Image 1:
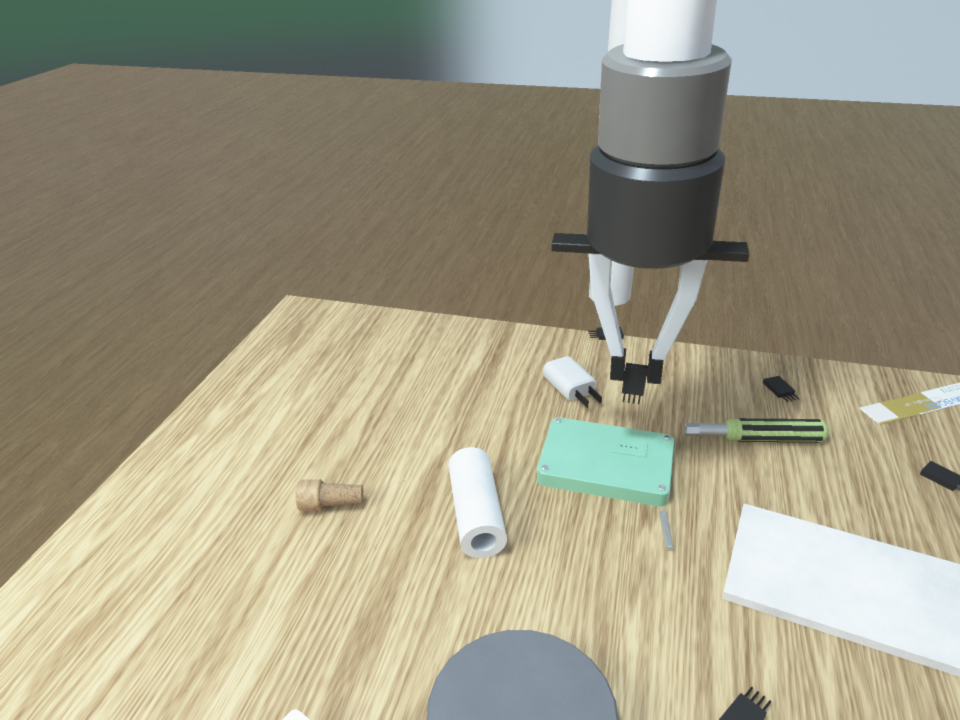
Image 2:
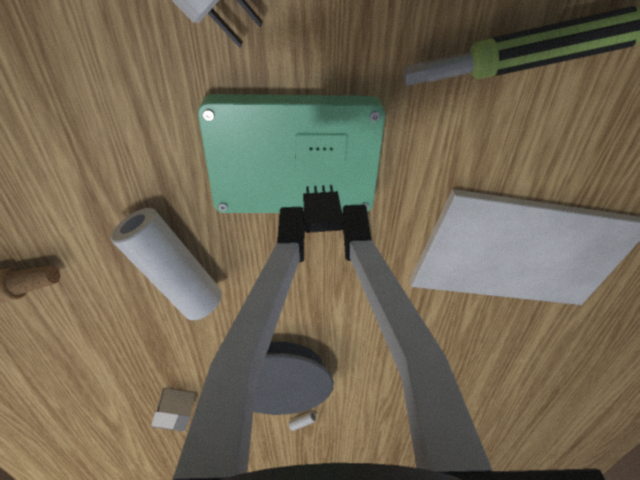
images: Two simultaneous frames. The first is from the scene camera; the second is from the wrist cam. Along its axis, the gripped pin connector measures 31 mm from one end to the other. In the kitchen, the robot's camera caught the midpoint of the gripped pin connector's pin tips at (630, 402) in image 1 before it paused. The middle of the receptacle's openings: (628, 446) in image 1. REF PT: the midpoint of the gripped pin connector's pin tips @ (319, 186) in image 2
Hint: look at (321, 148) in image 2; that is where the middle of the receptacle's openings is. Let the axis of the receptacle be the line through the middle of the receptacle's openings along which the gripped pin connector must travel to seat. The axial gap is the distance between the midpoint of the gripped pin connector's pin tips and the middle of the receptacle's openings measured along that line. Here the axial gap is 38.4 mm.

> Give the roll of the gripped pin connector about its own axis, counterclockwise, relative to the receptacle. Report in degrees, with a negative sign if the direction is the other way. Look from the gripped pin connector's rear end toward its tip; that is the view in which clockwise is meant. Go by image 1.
+3
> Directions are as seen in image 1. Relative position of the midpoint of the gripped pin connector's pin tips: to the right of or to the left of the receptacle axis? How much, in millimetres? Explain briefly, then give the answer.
Tip at (630, 402), receptacle at (628, 446)
Gap along the axis ≈ 38.4 mm
Pushed straight in, it lands at (625, 444)
Its miss has a component of 3.5 px left
Scale that way ≈ 1.4 px/mm
Offset = 3.5 / 1.4 = 2.5 mm
Answer: 2.5 mm left
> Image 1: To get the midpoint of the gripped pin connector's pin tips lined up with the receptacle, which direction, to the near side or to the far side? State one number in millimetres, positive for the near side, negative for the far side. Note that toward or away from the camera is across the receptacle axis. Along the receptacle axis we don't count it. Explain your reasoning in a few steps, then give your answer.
Image 1: tip at (630, 402), receptacle at (628, 446)
Image 2: tip at (319, 186), receptacle at (321, 148)
Let g be the gap along the axis, d the offset away from image 1's camera, and s the offset to the right in image 1
s ≈ -2.5 mm
In image 1 it looks 30.6 mm out along the axis: 0.77 g + 0.64 d = 30.6
In image 2 it looks 16.2 mm out along the axis: 0.47 g - 0.88 d + 0.07 s = 16.2
Solving: g = 38.2 mm, d = 1.8 mm
Answer: +1.8
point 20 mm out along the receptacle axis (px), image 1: (631, 425)
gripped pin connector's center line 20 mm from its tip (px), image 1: (634, 379)
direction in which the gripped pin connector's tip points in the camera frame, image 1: [-0.02, 0.85, 0.52]
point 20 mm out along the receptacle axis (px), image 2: (322, 168)
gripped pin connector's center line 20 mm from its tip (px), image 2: (322, 211)
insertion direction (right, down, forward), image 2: [-0.04, -0.65, 0.76]
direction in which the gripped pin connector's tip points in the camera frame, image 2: [-0.07, -0.61, 0.79]
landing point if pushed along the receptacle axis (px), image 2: (316, 145)
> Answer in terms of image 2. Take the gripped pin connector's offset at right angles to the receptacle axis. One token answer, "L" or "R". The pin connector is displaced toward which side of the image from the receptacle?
L
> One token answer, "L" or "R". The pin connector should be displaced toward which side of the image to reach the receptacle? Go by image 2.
R
